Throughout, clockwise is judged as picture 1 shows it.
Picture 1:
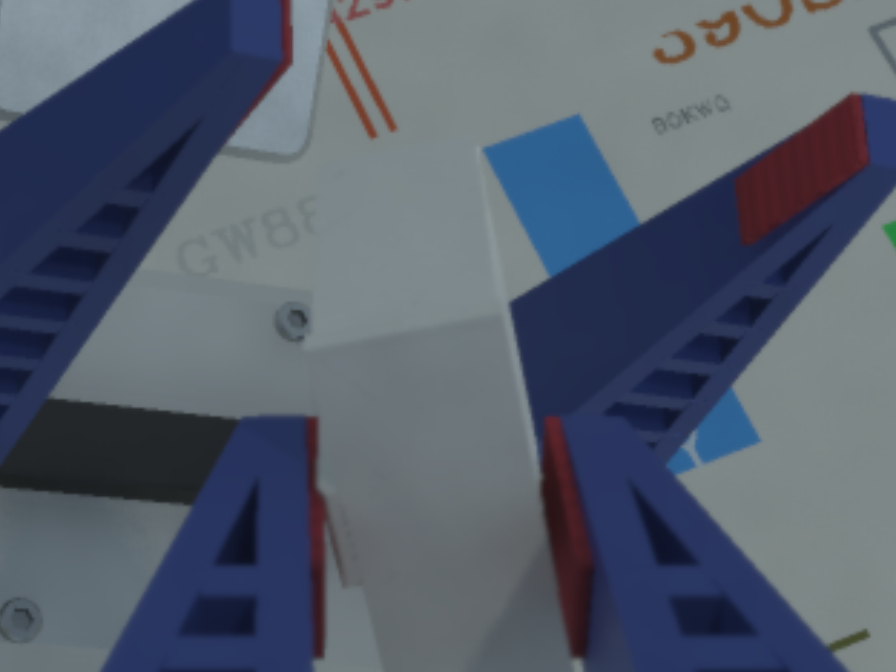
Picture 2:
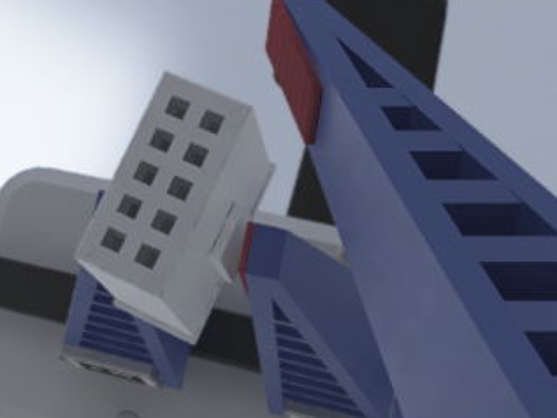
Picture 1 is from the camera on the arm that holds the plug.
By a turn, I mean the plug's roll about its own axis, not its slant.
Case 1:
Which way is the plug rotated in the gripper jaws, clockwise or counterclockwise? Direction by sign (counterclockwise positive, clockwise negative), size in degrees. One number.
13

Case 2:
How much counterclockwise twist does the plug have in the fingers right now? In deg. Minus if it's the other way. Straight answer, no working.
13
